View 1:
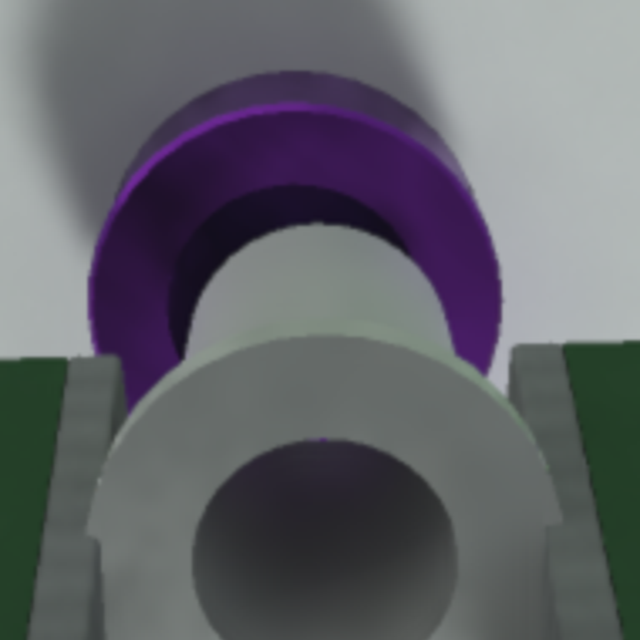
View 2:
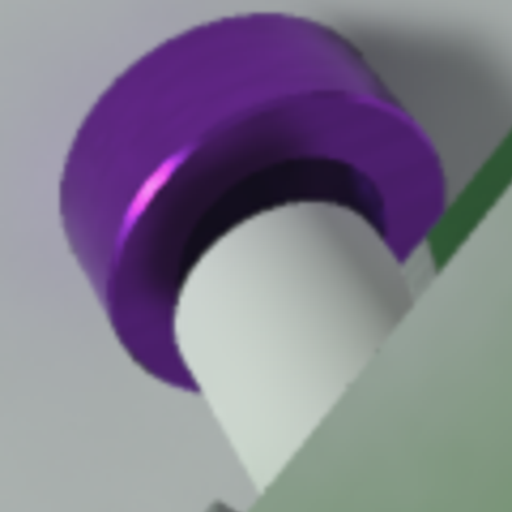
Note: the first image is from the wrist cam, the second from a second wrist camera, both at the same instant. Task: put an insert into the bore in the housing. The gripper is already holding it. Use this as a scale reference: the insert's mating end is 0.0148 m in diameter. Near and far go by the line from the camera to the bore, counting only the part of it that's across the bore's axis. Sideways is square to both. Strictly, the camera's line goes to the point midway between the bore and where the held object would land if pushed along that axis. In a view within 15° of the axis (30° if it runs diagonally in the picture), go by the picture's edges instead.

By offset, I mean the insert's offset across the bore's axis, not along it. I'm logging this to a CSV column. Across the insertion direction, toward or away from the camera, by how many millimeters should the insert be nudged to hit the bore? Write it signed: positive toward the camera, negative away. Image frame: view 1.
1.2
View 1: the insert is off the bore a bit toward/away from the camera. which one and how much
away, 1.2 mm
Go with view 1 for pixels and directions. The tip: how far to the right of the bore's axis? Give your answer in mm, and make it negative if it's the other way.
+1.4
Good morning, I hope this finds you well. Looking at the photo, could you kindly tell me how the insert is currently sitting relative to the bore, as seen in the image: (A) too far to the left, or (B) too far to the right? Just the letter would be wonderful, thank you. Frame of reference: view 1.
B
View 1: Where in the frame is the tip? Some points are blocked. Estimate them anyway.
(319,349)
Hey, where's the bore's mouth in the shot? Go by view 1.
(294,308)
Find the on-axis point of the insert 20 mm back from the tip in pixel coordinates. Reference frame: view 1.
(323,514)
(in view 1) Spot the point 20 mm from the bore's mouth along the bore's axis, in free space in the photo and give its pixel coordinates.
(293,453)
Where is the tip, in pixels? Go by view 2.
(281,297)
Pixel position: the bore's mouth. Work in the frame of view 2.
(283,252)
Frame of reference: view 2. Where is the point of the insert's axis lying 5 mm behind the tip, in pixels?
(314,347)
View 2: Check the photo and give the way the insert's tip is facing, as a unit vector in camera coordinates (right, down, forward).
[-0.34, -0.45, 0.82]
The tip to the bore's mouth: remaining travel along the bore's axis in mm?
3.7 mm
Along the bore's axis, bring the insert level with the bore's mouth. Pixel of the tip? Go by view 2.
(258,262)
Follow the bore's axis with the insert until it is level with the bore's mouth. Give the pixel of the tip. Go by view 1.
(318,327)
